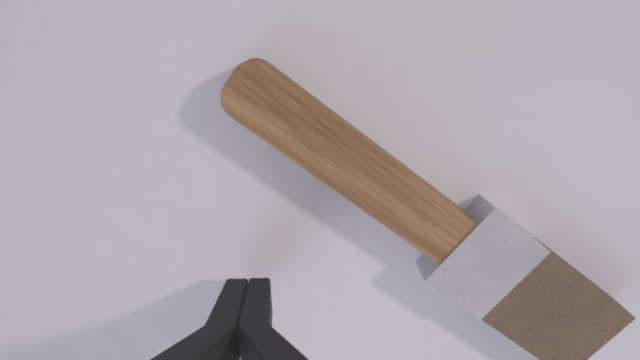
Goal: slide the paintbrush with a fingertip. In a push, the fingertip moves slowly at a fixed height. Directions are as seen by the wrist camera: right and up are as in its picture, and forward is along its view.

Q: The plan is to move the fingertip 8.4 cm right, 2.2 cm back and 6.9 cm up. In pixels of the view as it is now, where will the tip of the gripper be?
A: (523, 80)

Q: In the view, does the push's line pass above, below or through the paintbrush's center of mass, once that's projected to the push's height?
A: Above it

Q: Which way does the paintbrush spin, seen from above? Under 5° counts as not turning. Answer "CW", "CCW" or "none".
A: CW

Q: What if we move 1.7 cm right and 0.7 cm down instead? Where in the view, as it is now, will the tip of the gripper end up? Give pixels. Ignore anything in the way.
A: (298, 315)
